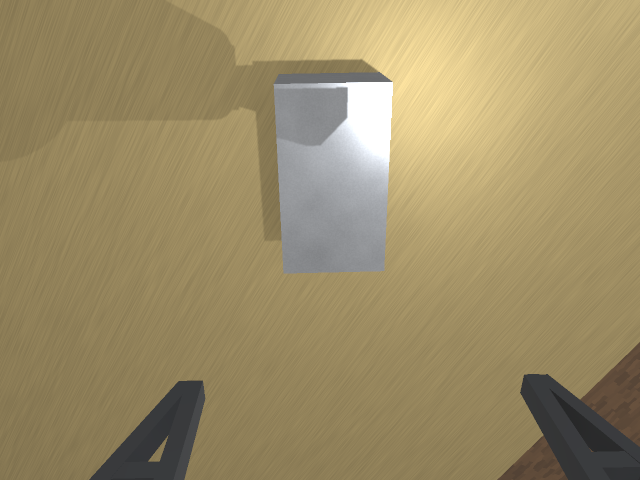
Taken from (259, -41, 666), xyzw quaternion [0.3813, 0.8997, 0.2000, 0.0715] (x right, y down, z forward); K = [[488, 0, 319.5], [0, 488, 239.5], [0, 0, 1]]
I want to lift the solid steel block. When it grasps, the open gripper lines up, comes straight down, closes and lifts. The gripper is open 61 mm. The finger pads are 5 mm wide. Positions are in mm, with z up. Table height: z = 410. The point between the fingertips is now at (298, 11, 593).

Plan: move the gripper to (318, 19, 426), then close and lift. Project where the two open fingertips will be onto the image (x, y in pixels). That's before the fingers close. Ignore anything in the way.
(253, 194) and (371, 193)

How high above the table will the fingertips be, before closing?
16 mm

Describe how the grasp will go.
A finger hits the solid steel block on the way in.
